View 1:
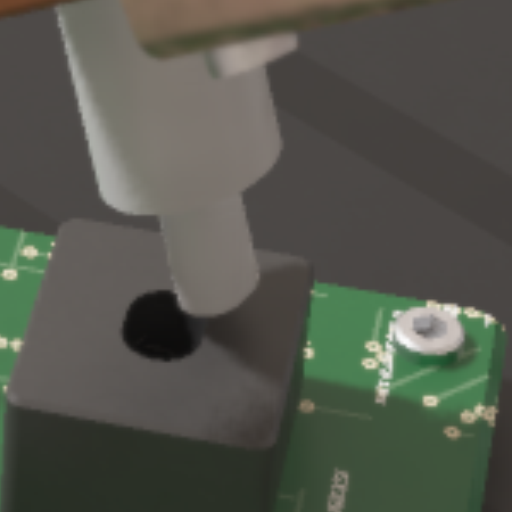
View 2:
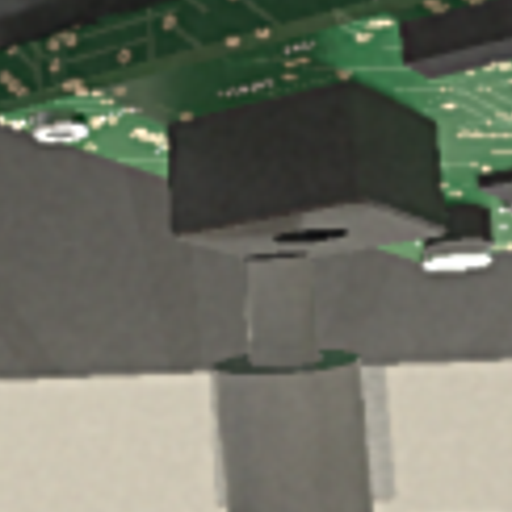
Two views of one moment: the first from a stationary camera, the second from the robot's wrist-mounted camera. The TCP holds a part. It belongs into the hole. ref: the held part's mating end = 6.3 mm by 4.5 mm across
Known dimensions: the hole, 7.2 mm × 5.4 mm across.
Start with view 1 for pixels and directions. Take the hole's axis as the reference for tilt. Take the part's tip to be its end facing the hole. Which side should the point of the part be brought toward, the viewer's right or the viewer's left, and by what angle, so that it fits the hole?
The viewer's left, 16.2°
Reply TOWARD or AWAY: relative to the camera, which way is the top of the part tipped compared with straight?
AWAY
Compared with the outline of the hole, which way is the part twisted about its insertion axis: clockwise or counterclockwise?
It's twisted clockwise.
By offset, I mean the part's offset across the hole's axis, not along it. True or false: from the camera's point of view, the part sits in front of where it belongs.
False
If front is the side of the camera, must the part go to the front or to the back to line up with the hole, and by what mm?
To the front, 1.4 mm.
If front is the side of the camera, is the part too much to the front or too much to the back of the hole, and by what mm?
Too much to the back, 1.4 mm.
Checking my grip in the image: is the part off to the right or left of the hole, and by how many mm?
Right, 3.5 mm
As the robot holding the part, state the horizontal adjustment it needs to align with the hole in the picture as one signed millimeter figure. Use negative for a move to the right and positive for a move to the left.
+3.5 mm
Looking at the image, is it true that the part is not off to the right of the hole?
No
